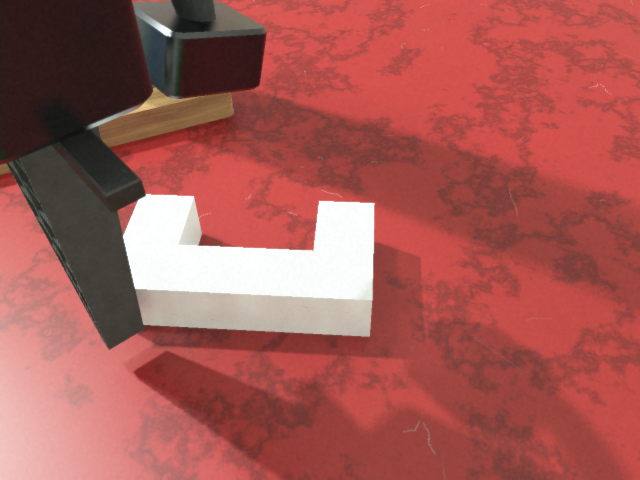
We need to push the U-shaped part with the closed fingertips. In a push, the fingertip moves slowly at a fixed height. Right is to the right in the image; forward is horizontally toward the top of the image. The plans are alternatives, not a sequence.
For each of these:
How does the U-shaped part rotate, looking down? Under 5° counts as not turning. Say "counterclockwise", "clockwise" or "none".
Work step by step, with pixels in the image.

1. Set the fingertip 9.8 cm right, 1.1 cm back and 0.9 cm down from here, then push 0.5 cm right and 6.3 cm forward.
Center of mass: [247, 270]
Path: [347, 366] to [352, 259]
Looking along the push, its line passes 5.0 cm right of the center of mass.
Pushing on the right turns it counterclockwise.
Answer: counterclockwise

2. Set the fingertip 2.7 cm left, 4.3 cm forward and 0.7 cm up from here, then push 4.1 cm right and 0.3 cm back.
Center of mass: [247, 270]
Path: [84, 255] to [168, 258]
Looking along the push, its line passes 0.1 cm right of the center of mass.
That leaves almost no lever to turn it.
Answer: none

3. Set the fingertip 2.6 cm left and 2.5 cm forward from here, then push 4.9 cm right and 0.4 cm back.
Center of mass: [247, 270]
Path: [81, 291] to [184, 296]
Looking along the push, its line passes 1.8 cm right of the center of mass.
Pushing on the right turns it counterclockwise.
Answer: counterclockwise

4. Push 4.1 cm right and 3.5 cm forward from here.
Center of mass: [247, 270]
Path: [124, 335] to [226, 275]
Looking along the push, its line passes 0.4 cm left of the center of mass.
The fingertip meets that side 46° from head-on, so it slides along it, and the force ends up left of the center of mass.
That turns it clockwise.
Answer: clockwise

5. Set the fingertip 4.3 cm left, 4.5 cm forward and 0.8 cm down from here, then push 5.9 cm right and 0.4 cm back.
Center of mass: [247, 270]
Path: [63, 271] to [178, 277]
Looking along the push, its line passes 0.1 cm left of the center of mass.
That leaves almost no lever to turn it.
Answer: none
